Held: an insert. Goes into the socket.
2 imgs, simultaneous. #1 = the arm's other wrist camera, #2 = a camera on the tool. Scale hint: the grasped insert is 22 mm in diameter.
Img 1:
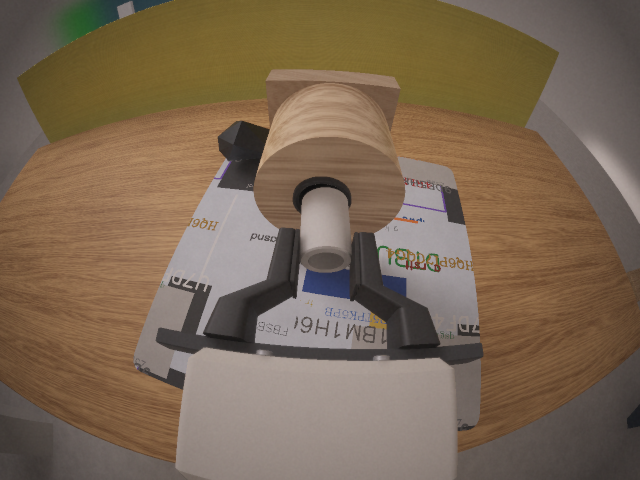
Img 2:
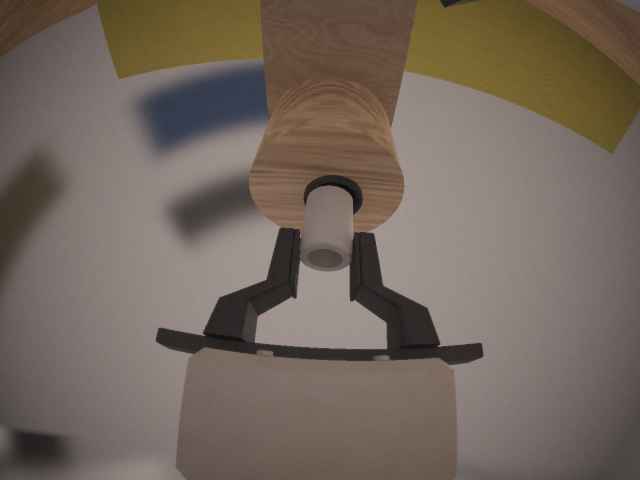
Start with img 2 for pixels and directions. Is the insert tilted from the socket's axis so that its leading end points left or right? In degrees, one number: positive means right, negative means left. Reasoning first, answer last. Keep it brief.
Leading end at (330, 202)
30 mm back along its center line: (325, 255)
If it were straight, that would be at (327, 256)
The difference has a component of 2.6 px left
At about 2.44 px/mm, that's 2.6 / 2.44 = 1.1 mm
Its rear end leans asin(1.1 / 30) = 2° that way, so its leading end points right
Final answer: 2
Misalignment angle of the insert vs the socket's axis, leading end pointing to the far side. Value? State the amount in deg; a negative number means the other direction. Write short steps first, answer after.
If it were straight, the insert would be seen about 47° from end-on
It's seen about 46° from end-on
Its rear end leans 47 - 46 = 1° to the near side, so its leading end points to the far side
Final answer: 1
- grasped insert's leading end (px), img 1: (324, 203)
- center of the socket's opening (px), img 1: (321, 202)
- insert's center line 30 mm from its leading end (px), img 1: (325, 258)
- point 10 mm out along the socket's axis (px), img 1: (321, 218)
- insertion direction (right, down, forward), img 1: [0.03, -0.83, 0.56]
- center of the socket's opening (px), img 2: (333, 201)
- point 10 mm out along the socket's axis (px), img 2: (332, 217)
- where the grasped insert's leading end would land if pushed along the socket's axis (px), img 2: (330, 201)
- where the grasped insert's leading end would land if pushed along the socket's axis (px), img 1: (324, 202)
